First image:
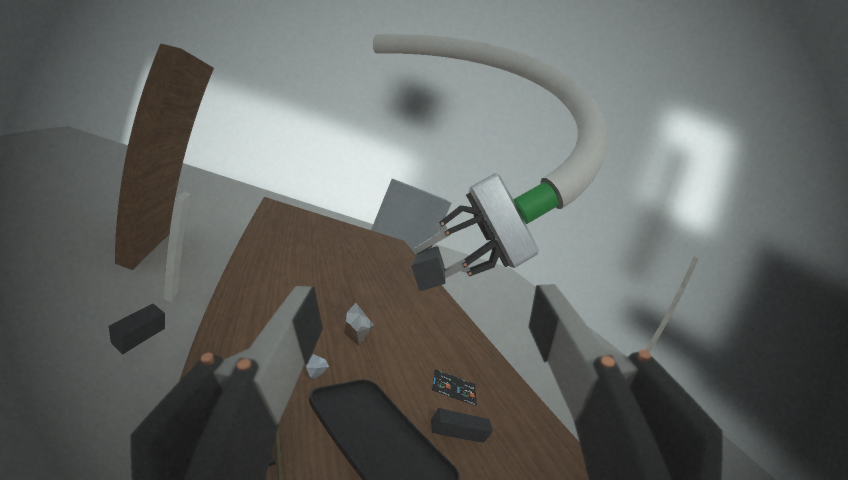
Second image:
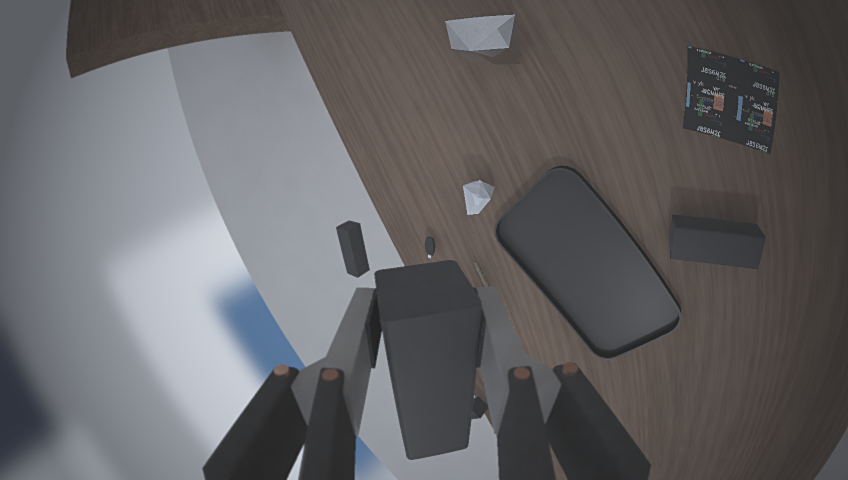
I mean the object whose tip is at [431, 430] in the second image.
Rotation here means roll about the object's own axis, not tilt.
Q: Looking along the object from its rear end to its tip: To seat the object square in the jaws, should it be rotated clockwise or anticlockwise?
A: clockwise
